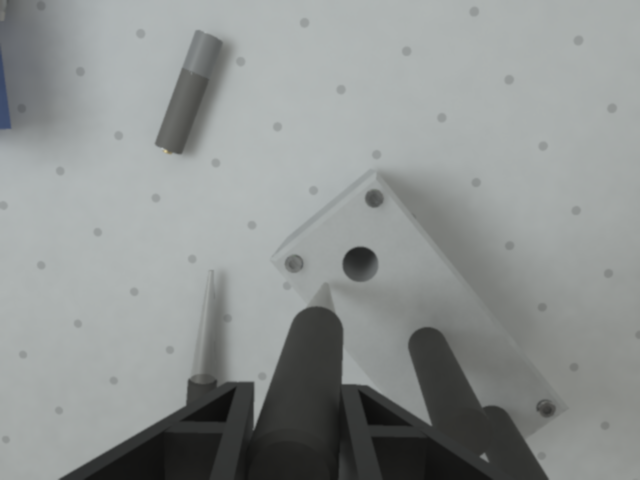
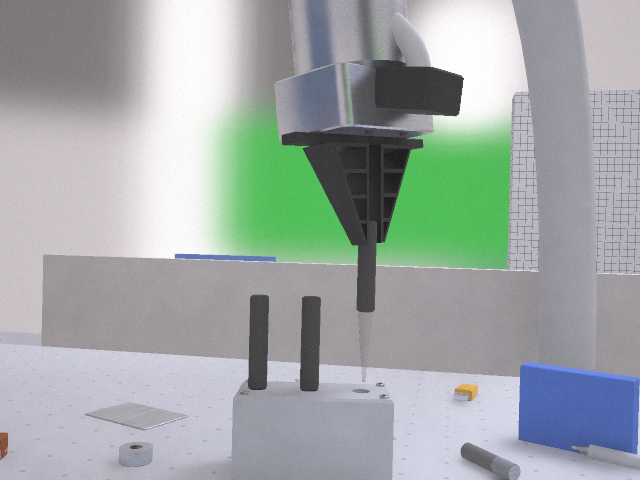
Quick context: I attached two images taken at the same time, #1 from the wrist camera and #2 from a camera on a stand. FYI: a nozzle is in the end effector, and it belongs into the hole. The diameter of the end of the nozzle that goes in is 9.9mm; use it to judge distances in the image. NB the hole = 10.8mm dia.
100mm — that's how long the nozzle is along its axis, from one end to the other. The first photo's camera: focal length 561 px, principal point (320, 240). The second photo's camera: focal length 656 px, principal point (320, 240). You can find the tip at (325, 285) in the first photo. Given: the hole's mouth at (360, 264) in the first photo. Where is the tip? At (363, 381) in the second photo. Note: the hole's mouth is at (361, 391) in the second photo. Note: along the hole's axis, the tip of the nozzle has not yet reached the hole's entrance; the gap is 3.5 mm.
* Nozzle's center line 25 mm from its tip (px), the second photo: (364, 341)
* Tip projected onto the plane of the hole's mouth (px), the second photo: (363, 386)
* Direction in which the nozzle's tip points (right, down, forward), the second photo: [-0.03, 1.00, 0.01]
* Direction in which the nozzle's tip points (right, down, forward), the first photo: [0.05, -0.14, 0.99]

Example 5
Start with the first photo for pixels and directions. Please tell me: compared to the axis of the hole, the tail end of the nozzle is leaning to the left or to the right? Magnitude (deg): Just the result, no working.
0 degrees
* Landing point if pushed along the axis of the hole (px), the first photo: (325, 282)

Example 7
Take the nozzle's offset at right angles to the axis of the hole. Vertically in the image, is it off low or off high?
Low
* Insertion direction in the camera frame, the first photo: [0.05, -0.14, 0.99]
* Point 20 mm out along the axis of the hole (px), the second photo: (361, 358)

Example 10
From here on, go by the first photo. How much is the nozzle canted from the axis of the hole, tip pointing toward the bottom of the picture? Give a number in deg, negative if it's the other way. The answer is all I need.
0
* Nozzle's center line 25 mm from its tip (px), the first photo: (321, 308)
